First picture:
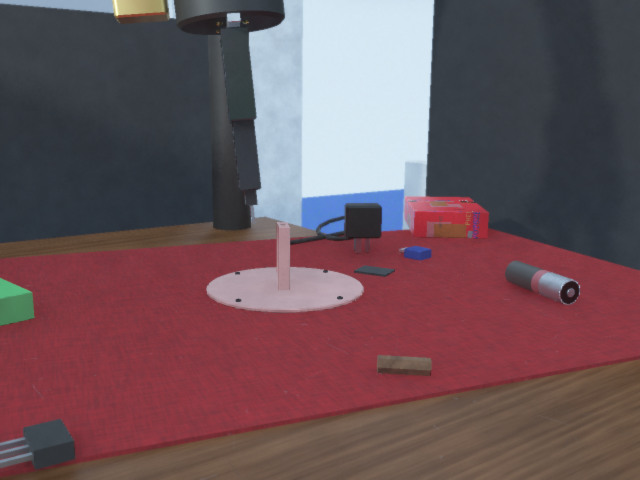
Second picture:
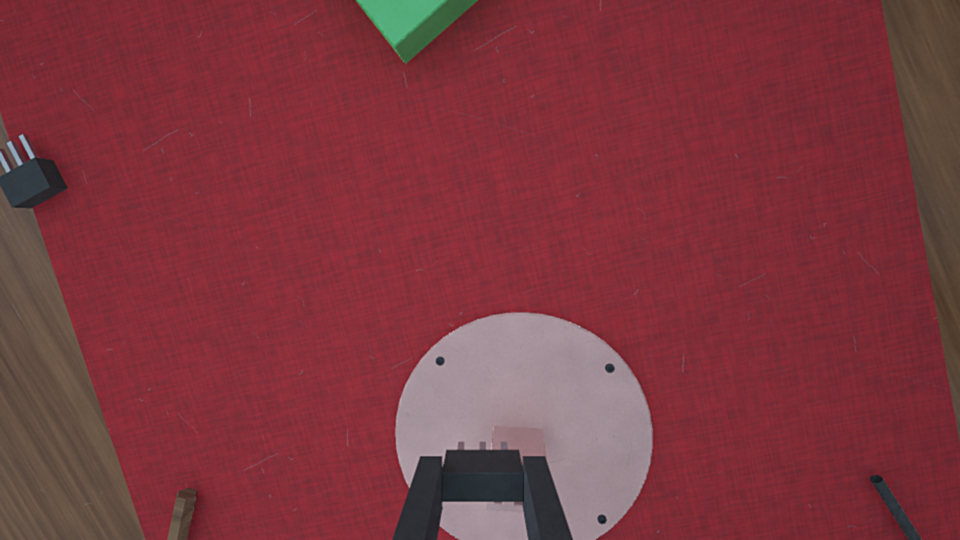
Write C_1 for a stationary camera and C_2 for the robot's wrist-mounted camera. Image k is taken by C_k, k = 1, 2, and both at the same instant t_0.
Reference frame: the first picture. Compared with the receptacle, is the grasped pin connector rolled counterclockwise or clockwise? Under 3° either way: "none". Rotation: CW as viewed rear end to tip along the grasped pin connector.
none
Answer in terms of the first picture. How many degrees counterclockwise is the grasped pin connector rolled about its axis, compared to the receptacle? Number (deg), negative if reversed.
1
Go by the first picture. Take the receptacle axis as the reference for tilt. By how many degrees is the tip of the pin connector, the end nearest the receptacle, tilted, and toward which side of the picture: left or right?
6° to the right
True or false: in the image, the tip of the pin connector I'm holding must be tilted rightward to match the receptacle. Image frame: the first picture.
False
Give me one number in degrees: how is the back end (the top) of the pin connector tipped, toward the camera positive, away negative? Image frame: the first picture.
-4°
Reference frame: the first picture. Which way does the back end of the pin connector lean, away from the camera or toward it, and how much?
Away from the camera, 4 degrees.
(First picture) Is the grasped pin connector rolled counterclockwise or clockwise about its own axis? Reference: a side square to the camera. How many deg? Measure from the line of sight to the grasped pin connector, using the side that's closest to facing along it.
Counterclockwise, 2°
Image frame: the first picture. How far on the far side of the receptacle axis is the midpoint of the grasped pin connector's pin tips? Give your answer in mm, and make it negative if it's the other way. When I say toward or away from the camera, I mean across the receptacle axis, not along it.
-15.8
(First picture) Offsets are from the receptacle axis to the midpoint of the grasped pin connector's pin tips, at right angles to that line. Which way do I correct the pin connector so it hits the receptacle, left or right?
right
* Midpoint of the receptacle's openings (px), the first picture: [283, 224]
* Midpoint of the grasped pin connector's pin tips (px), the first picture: [253, 222]
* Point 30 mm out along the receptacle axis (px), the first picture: [283, 188]
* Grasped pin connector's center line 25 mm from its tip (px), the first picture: [250, 191]
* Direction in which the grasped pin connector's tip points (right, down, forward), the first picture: [0.09, 0.98, 0.14]
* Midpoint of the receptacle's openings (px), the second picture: [519, 501]
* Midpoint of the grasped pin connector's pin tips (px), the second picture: [482, 444]
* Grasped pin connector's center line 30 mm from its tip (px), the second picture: [482, 484]
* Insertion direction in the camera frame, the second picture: [0.07, -0.10, 0.99]
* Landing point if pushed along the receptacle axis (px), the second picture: [483, 438]
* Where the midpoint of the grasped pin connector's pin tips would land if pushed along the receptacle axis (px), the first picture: [253, 227]
